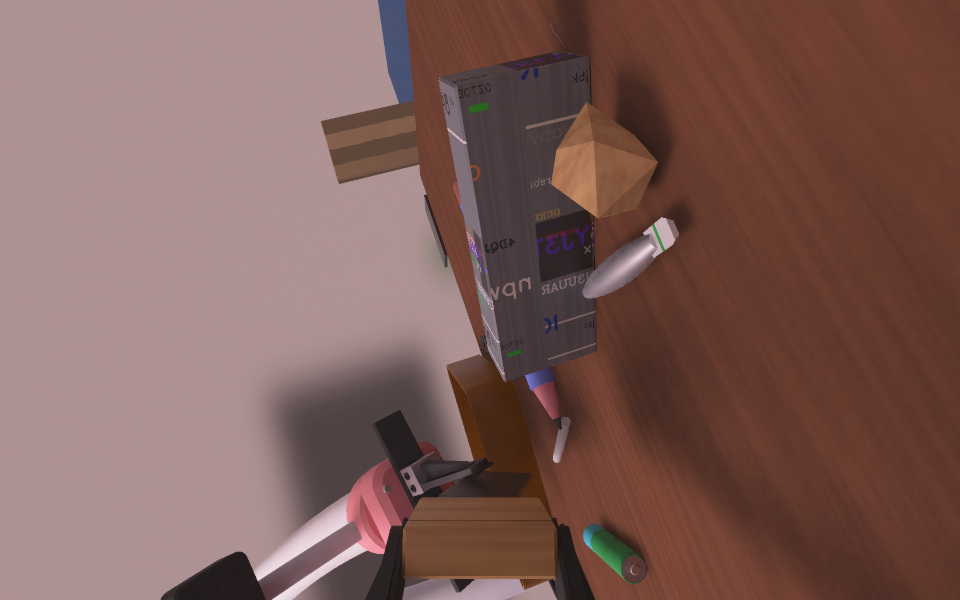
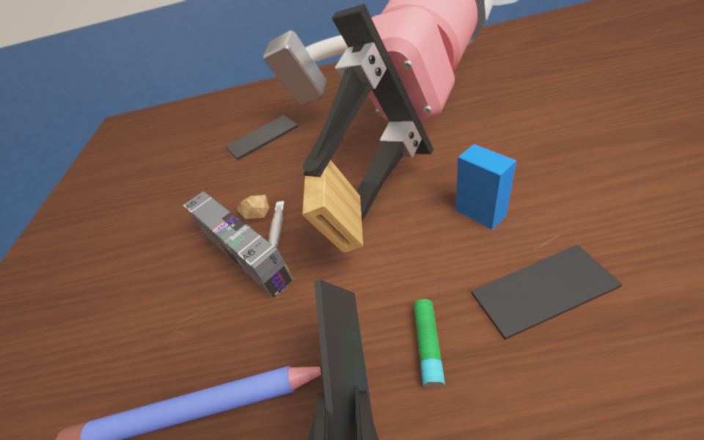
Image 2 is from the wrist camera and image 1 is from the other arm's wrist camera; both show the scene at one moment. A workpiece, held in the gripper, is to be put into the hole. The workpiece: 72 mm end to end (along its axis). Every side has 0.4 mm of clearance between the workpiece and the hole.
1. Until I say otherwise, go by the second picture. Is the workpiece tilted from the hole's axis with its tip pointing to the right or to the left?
left

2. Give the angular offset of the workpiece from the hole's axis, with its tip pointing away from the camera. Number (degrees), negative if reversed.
-9

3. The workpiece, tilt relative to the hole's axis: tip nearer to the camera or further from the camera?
nearer

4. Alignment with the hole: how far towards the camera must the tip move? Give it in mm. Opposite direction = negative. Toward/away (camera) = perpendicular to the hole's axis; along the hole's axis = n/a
-2.1

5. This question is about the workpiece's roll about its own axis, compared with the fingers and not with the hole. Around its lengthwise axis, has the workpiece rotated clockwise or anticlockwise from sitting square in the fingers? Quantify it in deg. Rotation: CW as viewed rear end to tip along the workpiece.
anticlockwise, 30 degrees
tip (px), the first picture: (475, 501)
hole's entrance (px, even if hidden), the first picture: (480, 517)
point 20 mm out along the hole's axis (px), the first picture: (480, 504)
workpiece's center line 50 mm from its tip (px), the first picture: (496, 481)
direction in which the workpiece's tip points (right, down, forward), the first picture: [-0.20, -0.20, -0.96]
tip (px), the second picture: (335, 287)
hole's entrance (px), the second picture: (334, 231)
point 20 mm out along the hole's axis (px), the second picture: (334, 265)
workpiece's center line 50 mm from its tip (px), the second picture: (350, 411)
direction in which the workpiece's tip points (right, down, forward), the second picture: [-0.14, -0.88, 0.46]
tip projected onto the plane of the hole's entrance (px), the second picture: (335, 229)
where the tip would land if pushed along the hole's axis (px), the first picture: (475, 522)
